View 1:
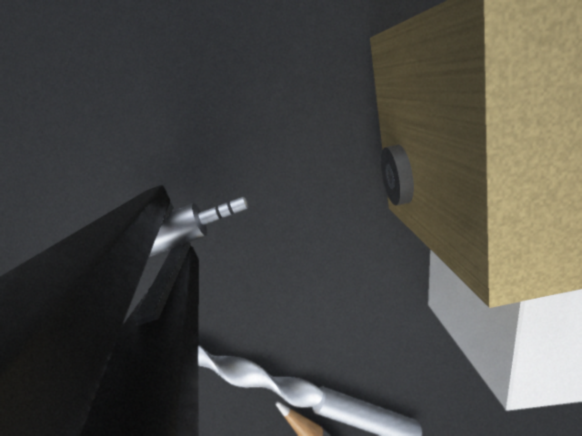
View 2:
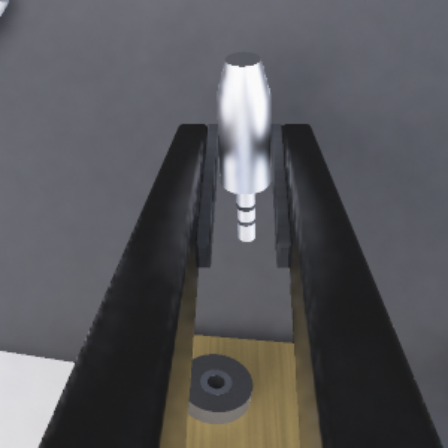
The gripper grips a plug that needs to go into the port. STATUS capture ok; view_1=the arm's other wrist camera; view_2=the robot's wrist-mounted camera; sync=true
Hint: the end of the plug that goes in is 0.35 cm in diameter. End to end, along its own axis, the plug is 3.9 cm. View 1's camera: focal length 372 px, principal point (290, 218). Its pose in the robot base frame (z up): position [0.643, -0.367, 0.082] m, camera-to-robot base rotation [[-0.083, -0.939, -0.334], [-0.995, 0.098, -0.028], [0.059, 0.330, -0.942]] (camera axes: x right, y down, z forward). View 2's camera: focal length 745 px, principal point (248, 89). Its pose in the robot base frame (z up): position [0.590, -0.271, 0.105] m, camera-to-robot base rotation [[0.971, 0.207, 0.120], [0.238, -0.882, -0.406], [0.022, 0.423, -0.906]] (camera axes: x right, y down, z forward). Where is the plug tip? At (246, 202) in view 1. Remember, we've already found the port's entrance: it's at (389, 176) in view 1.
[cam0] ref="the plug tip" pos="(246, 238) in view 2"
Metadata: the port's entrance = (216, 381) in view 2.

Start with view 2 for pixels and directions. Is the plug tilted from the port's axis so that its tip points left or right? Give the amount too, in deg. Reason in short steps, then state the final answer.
Tip at (246, 238)
30 mm back along its center line: (243, 106)
If it were straight, that would be at (267, 104)
The difference has a component of 23.3 px left
At about 5.49 px/mm, that's 23.3 / 5.49 = 4.2 mm
Its back end leans asin(4.2 / 30) = 8° that way, so its tip points right
Answer: 8 degrees right

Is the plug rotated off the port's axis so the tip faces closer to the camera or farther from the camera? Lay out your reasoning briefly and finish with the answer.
If it were straight, the plug would be seen about 54° from end-on
It's seen about 52° from end-on
Its back end leans 54 - 52 = 2° closer to the camera, so its tip points farther from the camera
Answer: farther

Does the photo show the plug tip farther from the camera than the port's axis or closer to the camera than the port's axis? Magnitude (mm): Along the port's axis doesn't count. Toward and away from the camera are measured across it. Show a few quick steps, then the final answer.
View 2: tip at (246, 238), port at (216, 381)
View 1: tip at (246, 202), port at (389, 176)
Let g be the gap along the axis, d the offset away from view 2's camera, and s the offset to the right in view 2
s ≈ 1.7 mm
In view 2 it looks 27.3 mm out along the axis: 0.69 g + 0.72 d - 0.01 s = 27.3
In view 1 it looks 38.8 mm out along the axis: 0.96 g + 0.24 d - 0.1 s = 38.8
Solving: g = 40.9 mm, d = -1.3 mm
Answer: 1.3 mm closer
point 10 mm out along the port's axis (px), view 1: (355, 183)
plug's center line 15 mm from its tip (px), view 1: (196, 220)
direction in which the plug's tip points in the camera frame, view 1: [0.94, -0.35, -0.02]
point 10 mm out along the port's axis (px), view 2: (221, 348)
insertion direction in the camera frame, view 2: [-0.13, 0.90, 0.42]
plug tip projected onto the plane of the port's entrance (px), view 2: (223, 387)
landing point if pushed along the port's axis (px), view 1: (391, 172)
